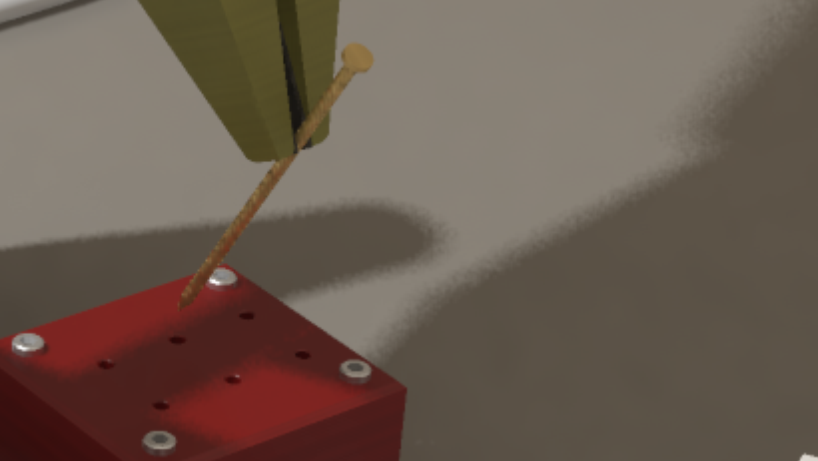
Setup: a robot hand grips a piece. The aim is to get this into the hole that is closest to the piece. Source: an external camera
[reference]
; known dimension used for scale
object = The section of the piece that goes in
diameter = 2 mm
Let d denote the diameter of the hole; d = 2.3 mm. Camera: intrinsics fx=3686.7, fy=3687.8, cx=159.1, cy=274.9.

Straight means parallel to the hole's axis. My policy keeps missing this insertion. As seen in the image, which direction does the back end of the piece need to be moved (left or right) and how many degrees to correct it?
Left, 20.5 degrees
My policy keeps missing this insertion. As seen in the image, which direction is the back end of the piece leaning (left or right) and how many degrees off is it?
Right, 20.5 degrees
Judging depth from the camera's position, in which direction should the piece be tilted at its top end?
Away from the camera's position
